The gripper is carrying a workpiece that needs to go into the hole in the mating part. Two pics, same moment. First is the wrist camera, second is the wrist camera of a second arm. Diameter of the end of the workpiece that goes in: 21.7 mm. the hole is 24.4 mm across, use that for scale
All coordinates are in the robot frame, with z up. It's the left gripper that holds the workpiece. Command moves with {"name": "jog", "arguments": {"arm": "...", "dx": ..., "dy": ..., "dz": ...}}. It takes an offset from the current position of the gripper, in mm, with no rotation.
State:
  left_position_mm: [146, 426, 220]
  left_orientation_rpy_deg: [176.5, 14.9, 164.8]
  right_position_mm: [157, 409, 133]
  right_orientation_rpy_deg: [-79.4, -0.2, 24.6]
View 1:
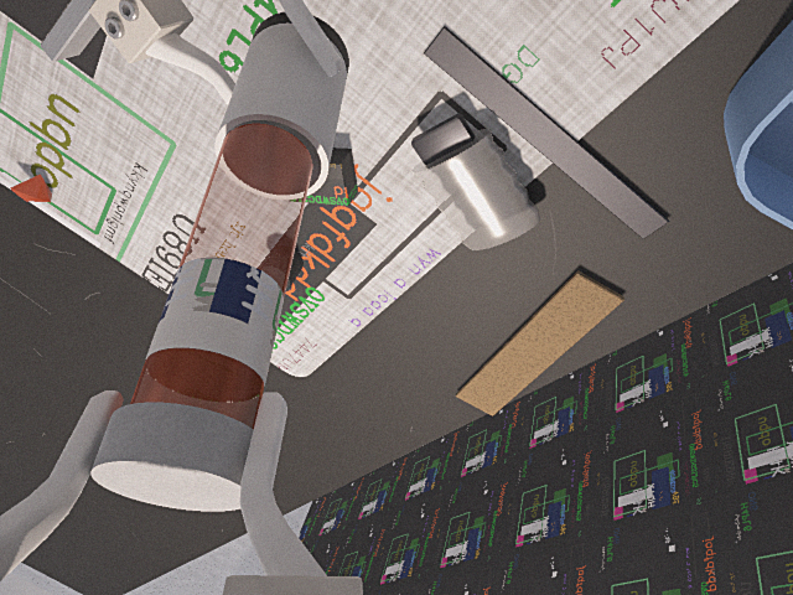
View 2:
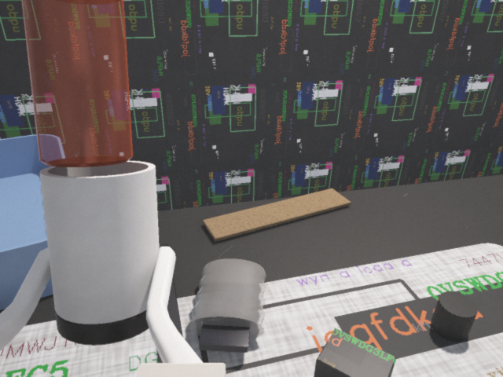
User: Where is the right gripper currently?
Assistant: [157, 409, 133]
